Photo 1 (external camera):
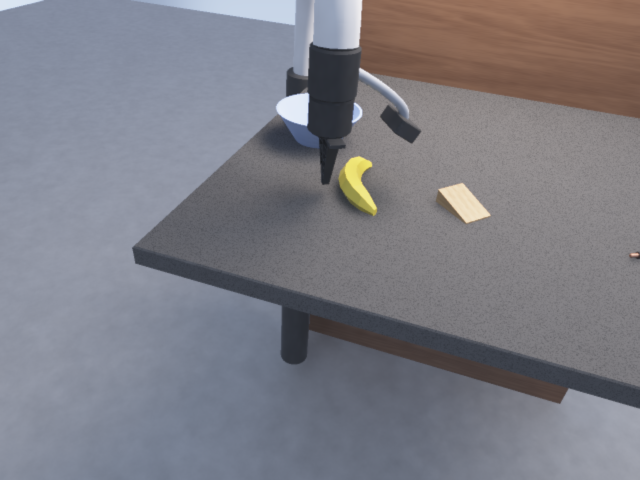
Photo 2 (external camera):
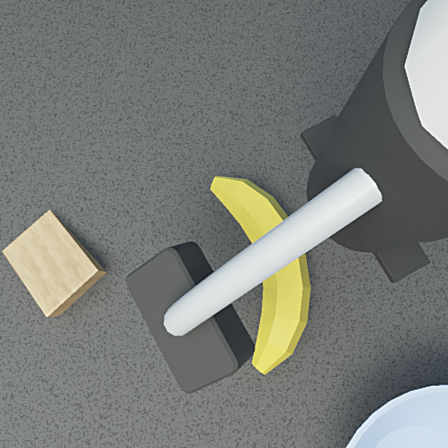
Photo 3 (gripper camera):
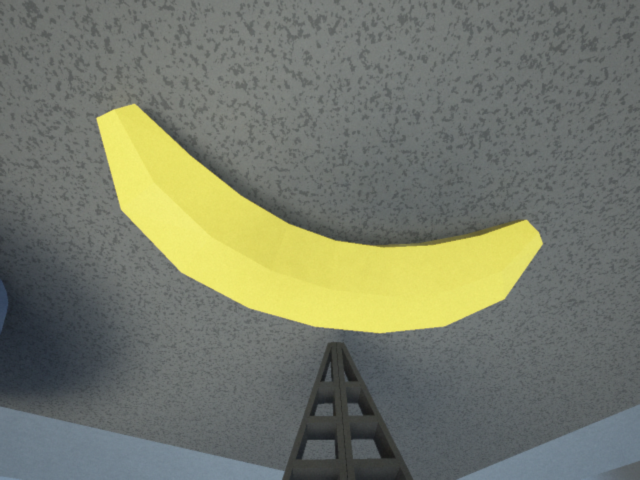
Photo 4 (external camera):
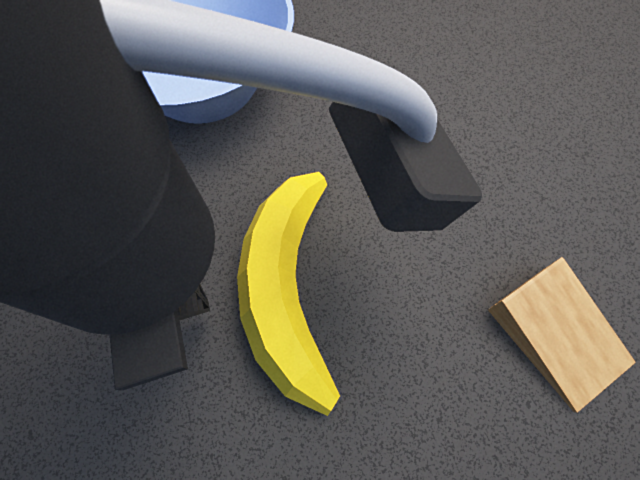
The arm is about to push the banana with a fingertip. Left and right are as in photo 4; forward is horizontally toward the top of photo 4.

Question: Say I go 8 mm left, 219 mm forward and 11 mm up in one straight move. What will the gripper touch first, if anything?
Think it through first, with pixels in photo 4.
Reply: Path of the gripper's tip: [200, 308] to [221, 24]
Height above the table: 15 mm to 27 mm
After 100 mm, a finger hits the bowl at [201, 100].
Answer: The bowl
